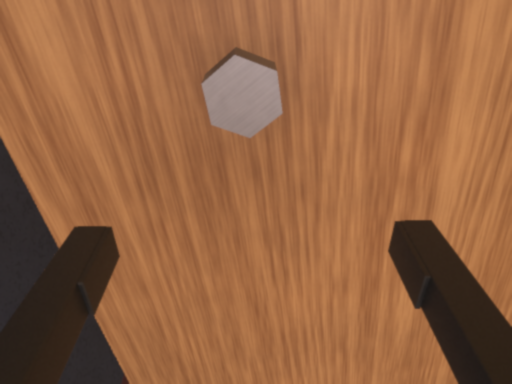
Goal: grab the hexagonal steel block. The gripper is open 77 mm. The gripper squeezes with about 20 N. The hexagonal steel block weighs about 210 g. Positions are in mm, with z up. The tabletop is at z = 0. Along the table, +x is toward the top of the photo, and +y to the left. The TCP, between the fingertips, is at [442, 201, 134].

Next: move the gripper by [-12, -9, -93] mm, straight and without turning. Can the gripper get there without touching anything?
Yes

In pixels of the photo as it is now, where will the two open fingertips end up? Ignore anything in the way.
[193, 141] and [345, 138]
